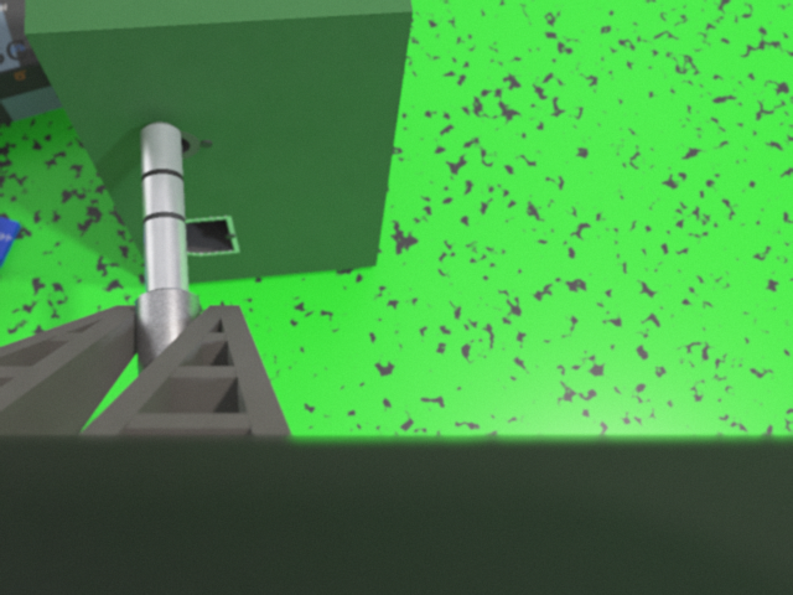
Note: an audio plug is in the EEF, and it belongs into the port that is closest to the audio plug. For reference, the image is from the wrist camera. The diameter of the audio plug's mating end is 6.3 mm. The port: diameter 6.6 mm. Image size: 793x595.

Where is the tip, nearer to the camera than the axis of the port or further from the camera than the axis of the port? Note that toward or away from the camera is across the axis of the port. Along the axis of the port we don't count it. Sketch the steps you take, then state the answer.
Tip at (160, 129), port at (170, 145)
Gap along the axis ≈ 1.5 mm
Pushed straight in, it lands at (160, 121)
Its miss has a component of 23.7 px nearer to the camera
Scale that way ≈ 3.15 px/mm
Offset = 23.7 / 3.15 = 7.5 mm
Final answer: nearer
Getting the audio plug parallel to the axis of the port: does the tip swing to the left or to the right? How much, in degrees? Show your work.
Tip at (160, 129)
30 mm back along its center line: (167, 300)
If it were straight, that would be at (167, 300)
The difference has a component of 0.0 px to the left
At about 6.82 px/mm, that's 0.0 / 6.82 = 0.0 mm
Its rear end leans asin(0.0 / 30) = 0° that way
Final answer: 0°
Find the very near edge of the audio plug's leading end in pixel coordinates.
(160, 122)
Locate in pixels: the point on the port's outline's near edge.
(170, 135)
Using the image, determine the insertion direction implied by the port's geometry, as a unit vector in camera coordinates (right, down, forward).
[-0.13, -0.93, 0.33]
